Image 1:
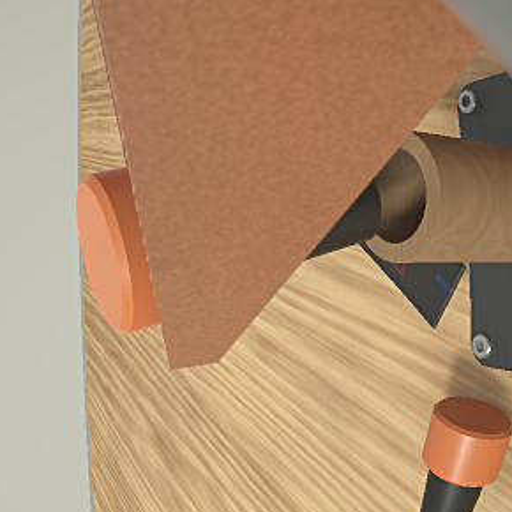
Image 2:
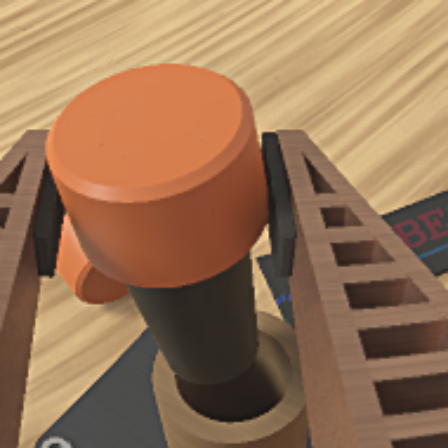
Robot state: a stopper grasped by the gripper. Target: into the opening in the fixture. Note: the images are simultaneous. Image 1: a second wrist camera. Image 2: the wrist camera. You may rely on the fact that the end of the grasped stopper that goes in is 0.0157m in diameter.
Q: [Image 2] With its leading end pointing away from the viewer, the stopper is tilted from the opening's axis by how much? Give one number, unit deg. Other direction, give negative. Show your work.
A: Leading end at [211, 347]
30 mm back along its center line: [168, 199]
If it were straight, that would be at [198, 221]
The difference has a component of 26.4 px away from the viewer
At about 7.05 px/mm, that's 26.4 / 7.05 = 3.7 mm
Its rear end leans asin(3.7 / 30) = 7° that way, so its leading end points toward the viewer
Answer: -7

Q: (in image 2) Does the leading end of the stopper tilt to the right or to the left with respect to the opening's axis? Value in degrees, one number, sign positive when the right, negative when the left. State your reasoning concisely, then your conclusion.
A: Leading end at [211, 347]
30 mm back along its center line: [168, 199]
If it were straight, that would be at [198, 221]
The difference has a component of 28.9 px to the left
At about 9.21 px/mm, that's 28.9 / 9.21 = 3.1 mm
Its rear end leans asin(3.1 / 30) = 6° that way, so its leading end points to the right
Answer: 6
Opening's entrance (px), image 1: [393, 195]
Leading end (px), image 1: [356, 202]
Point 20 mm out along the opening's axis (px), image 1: [292, 191]
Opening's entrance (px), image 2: [233, 372]
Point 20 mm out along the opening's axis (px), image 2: [228, 306]
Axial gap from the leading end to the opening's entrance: 9.5 mm
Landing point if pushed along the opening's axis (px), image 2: [215, 375]
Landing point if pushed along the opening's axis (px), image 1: [401, 205]

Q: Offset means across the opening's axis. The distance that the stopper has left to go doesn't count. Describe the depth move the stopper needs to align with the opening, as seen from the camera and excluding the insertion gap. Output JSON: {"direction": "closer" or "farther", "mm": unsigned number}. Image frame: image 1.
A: {"direction": "farther", "mm": 2.1}
